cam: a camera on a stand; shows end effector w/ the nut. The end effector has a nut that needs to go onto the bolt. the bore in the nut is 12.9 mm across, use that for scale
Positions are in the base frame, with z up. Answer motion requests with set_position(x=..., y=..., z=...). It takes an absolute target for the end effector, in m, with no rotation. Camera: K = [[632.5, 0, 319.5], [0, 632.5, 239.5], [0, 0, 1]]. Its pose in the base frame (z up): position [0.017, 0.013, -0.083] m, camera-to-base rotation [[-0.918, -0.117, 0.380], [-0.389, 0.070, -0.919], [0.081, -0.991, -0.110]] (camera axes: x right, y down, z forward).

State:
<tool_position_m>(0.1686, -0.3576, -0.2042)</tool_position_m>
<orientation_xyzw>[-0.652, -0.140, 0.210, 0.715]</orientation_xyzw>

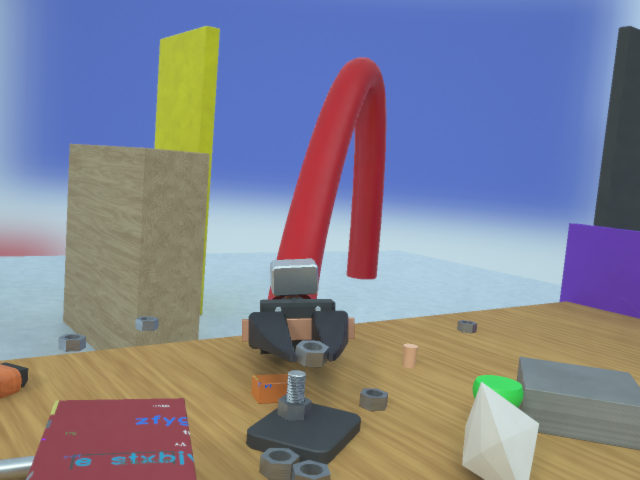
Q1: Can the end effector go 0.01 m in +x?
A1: set_position(x=0.1786, y=-0.3576, z=-0.2042)
